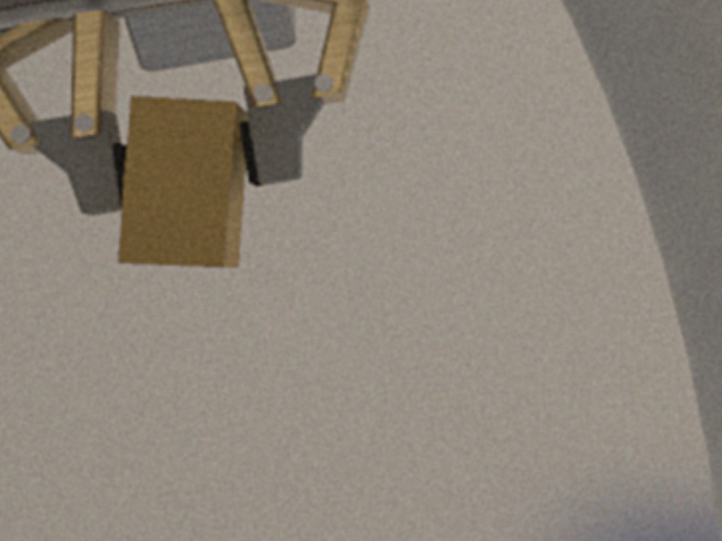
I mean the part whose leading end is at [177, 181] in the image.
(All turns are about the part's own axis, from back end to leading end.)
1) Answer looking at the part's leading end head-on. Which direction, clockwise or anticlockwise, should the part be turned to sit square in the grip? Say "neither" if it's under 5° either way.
anticlockwise
